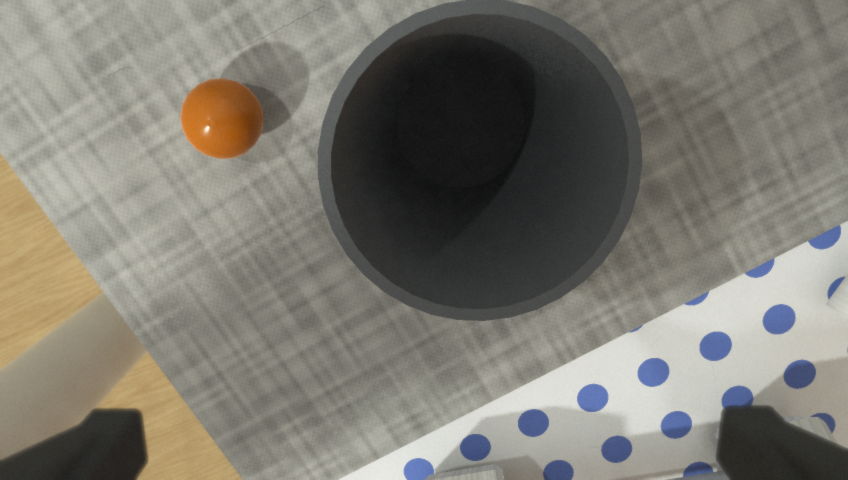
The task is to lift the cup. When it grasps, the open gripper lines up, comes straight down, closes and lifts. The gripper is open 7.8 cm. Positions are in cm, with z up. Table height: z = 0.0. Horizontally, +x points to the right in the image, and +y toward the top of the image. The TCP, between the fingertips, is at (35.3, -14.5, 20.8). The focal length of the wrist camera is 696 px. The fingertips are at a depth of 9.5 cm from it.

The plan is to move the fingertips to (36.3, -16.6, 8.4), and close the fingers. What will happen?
It slips out as the fingers close.

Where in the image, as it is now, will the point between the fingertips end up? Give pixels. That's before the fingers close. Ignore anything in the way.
(460, 281)
